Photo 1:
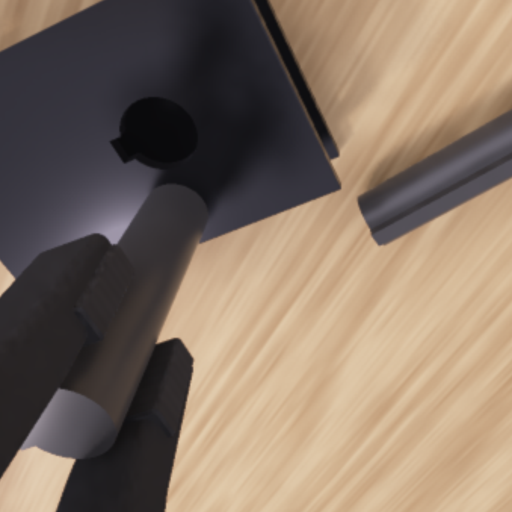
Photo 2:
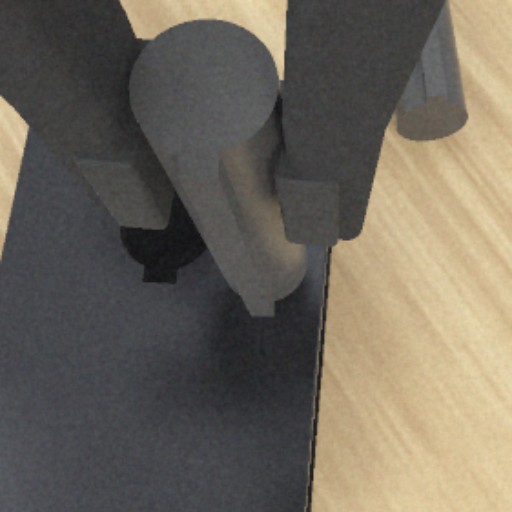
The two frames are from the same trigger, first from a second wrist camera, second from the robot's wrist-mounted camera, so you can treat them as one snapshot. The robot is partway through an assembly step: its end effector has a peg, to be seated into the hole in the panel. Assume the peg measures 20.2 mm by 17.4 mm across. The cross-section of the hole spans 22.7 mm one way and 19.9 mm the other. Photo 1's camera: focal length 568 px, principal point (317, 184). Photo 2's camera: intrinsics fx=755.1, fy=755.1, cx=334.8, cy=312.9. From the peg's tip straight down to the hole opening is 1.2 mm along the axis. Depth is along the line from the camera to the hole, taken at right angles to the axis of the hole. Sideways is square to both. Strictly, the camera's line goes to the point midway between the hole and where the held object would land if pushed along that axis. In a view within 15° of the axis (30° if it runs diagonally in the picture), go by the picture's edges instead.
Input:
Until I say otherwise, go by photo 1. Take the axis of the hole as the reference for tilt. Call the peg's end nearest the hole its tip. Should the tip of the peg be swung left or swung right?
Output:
It should be swung left.
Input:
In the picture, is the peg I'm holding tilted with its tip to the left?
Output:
No
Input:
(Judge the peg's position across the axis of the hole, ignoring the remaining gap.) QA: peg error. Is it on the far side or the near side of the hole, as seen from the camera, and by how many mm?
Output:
Far side, 17.6 mm
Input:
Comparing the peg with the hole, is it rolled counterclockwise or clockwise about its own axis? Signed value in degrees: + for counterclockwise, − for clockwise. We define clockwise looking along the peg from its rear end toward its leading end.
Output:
3
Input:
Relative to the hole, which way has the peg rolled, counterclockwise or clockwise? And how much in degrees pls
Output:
counterclockwise, 3°
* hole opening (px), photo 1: (158, 134)
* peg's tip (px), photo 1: (176, 212)
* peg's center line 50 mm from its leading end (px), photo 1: (105, 347)
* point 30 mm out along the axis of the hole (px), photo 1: (121, 189)
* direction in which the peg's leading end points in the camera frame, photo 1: [0.06, -0.48, 0.88]
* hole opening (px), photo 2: (167, 225)
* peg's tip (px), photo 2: (264, 260)
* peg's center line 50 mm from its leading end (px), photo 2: (227, 152)
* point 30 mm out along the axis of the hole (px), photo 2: (127, 155)
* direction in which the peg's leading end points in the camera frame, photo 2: [0.01, 0.23, 0.97]
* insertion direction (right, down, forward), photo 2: [0.01, 0.28, 0.96]
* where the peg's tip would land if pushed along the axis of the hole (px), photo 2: (265, 263)
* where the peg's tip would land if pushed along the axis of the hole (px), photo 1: (177, 210)
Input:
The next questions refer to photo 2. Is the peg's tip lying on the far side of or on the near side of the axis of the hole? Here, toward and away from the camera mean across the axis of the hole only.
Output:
near side
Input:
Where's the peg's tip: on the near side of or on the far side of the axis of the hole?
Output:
near side
